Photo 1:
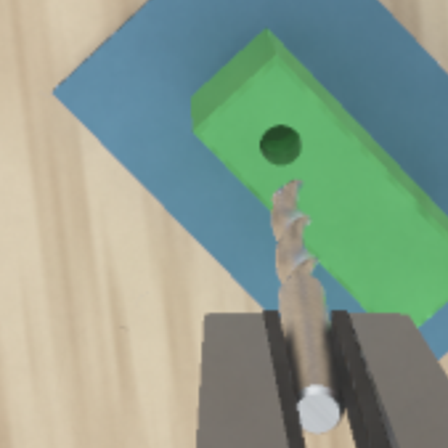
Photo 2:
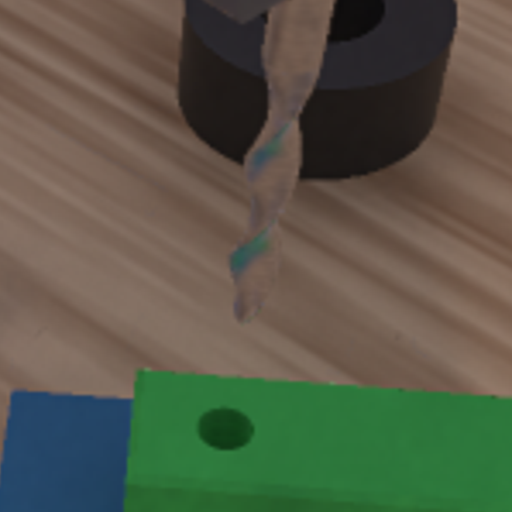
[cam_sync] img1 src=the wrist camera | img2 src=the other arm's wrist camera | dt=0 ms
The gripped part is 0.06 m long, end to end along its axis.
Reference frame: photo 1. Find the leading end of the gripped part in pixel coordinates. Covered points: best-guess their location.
[287, 191]
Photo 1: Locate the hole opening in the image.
[280, 145]
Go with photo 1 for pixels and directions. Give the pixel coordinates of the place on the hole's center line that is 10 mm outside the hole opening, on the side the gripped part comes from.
[286, 162]
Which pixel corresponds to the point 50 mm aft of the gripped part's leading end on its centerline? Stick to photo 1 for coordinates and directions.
[310, 362]
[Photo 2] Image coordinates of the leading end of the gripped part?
[245, 305]
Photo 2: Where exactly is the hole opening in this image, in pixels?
[225, 428]
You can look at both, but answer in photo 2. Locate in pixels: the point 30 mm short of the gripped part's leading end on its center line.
[286, 85]
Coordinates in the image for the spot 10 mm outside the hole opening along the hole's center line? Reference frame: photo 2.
[233, 368]
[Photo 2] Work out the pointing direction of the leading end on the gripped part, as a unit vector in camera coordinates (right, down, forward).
[-0.01, 0.56, 0.83]
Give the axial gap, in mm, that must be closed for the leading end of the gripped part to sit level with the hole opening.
20.9 mm
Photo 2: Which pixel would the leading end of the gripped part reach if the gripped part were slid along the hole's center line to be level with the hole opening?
[228, 436]
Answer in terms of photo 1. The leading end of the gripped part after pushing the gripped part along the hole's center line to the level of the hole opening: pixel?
[277, 151]
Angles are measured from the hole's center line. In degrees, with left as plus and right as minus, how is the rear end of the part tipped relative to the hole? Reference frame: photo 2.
-2°
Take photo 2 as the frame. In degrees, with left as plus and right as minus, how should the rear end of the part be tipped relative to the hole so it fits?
+2°
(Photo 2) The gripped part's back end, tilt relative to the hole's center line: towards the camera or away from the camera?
towards
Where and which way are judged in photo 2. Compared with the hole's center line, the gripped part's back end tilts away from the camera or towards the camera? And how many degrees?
towards, 4 degrees
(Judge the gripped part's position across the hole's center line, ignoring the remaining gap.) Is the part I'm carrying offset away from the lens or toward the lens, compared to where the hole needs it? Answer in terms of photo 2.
It's offset toward the lens.
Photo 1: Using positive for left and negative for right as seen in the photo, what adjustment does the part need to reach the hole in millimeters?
-0.9 mm
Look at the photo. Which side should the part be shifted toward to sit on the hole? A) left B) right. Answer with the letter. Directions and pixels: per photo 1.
B
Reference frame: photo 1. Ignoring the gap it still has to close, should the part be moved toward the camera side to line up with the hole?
Yes
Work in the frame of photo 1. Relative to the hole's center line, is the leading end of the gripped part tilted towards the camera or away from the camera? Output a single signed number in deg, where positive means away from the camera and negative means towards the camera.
-3
